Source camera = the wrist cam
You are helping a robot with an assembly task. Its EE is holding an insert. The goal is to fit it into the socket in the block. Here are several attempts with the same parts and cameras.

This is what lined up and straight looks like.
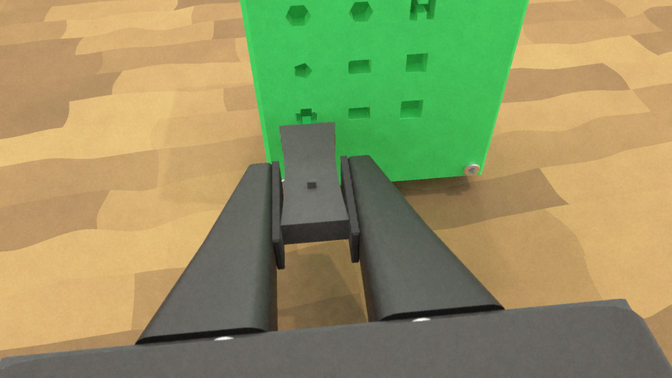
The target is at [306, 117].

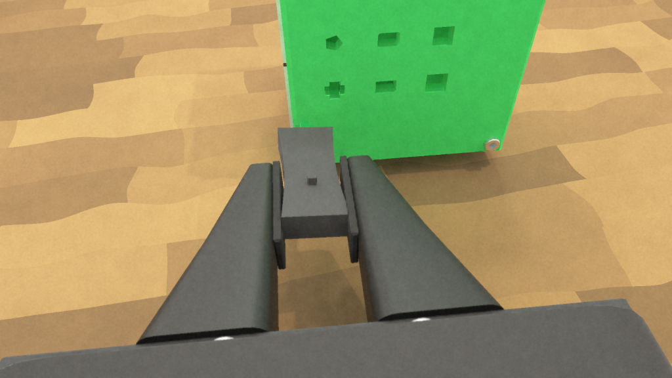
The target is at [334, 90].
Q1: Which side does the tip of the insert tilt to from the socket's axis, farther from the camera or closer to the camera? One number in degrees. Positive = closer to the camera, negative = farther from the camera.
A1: -5
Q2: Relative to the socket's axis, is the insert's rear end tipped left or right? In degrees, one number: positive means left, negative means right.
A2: -2
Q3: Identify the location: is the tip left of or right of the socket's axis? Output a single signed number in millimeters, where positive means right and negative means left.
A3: -10.8

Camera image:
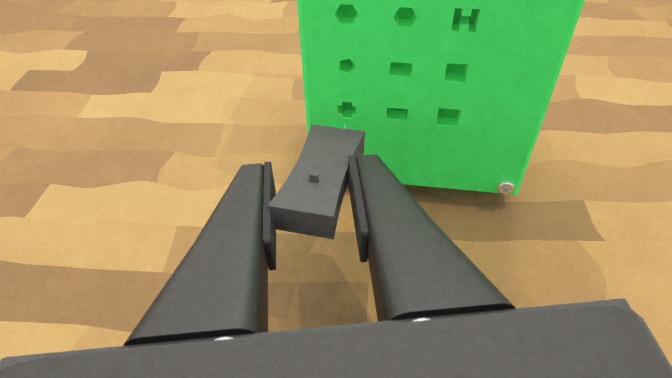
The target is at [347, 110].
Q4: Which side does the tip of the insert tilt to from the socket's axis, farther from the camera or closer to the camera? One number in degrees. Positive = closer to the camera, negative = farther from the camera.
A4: -4
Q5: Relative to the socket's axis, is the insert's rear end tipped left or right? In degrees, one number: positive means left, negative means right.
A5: 6

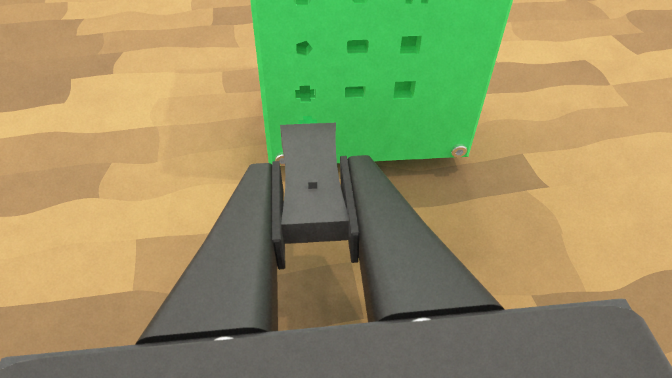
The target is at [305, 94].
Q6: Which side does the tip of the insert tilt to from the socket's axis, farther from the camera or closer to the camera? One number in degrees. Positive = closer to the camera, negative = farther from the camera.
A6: 0
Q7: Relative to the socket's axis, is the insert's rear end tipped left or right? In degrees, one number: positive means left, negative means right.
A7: 0
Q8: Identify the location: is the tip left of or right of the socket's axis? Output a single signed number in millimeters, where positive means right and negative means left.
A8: 0.0

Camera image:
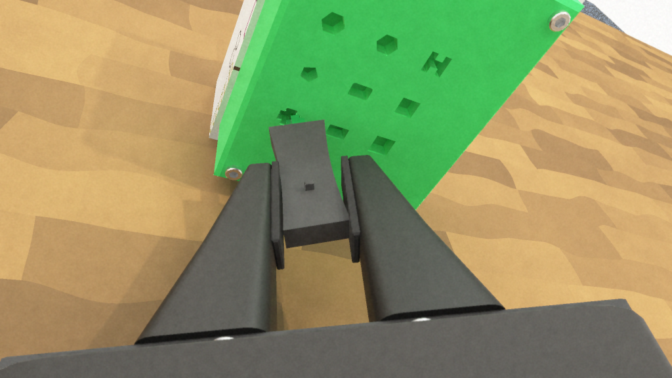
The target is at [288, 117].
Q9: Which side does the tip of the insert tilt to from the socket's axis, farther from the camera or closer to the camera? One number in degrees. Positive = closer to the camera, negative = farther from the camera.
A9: 2
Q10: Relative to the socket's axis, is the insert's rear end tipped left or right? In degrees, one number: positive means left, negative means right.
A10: -5
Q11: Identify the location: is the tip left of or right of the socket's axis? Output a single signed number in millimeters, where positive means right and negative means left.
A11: 2.0

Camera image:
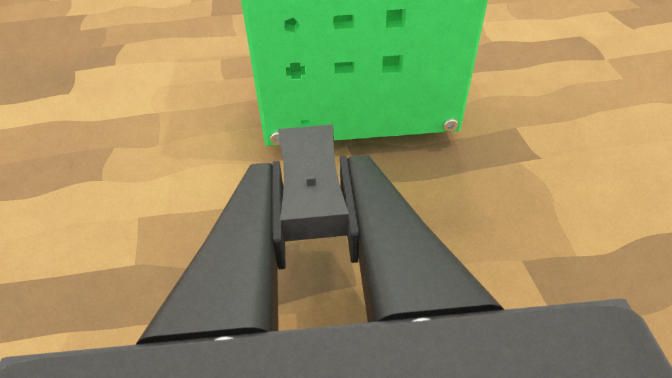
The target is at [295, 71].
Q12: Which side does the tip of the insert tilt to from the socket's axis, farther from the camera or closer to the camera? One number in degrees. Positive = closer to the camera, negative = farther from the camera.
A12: -4
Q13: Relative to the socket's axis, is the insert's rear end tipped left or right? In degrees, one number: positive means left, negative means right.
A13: -1
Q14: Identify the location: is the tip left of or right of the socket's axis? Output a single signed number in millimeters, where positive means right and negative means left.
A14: 1.9

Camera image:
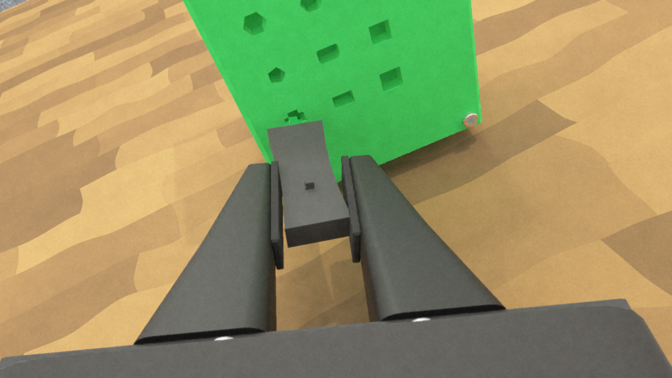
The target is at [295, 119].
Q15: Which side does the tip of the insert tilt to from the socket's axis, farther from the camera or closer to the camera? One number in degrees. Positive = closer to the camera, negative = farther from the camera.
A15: 5
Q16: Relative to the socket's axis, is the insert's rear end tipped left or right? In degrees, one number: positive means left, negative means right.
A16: 5
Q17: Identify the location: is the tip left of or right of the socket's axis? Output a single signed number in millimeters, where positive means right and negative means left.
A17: -1.0
